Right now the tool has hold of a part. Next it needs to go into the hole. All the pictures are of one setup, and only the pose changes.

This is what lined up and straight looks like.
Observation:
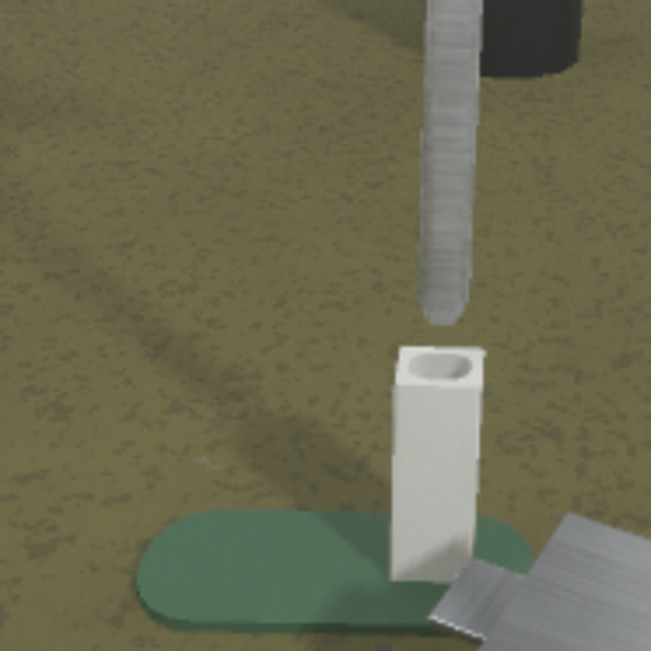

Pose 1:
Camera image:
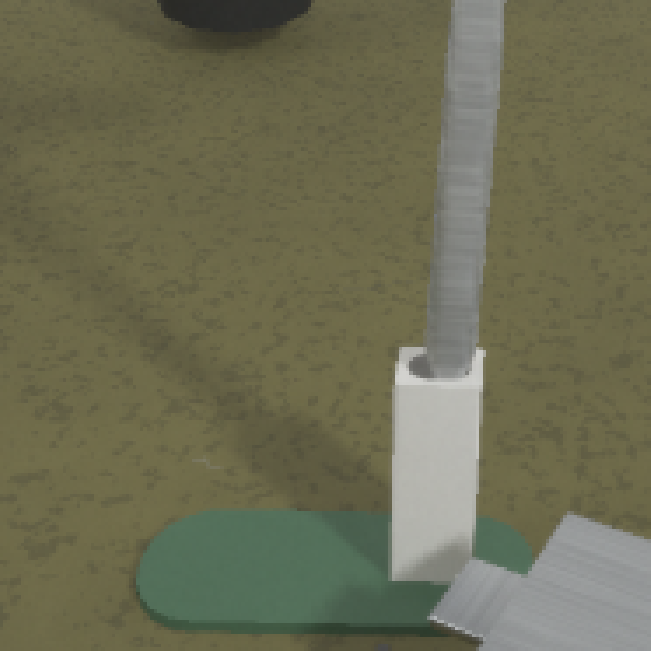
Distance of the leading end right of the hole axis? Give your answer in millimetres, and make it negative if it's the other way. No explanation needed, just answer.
1.3
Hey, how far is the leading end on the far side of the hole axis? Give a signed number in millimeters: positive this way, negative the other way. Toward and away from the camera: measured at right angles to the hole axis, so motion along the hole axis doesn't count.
-2.4
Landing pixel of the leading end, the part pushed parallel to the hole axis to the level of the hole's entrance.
[448, 375]
